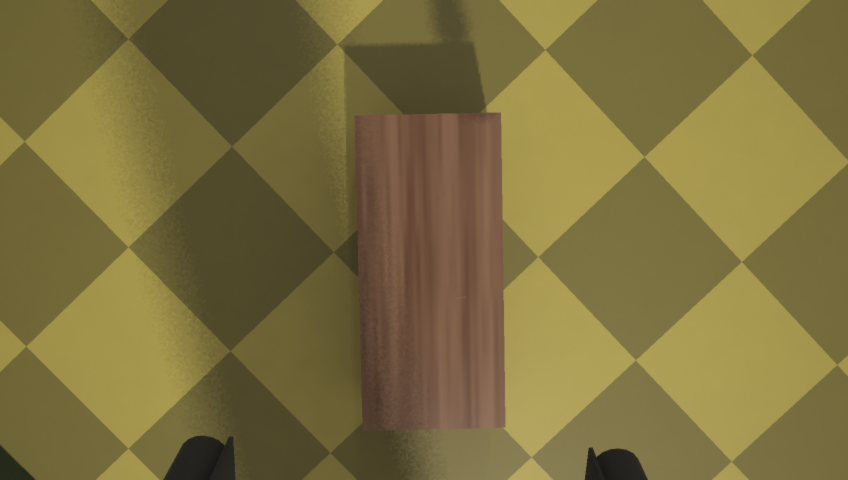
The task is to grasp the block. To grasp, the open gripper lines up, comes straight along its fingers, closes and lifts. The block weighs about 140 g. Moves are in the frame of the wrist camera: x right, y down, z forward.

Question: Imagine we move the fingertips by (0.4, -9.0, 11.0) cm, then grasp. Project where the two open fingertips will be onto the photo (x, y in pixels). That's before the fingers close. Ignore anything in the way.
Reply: (330, 107) and (527, 114)

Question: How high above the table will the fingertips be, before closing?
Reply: 3.8 cm

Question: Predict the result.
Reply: It's held firmly, and lifts cleanly.
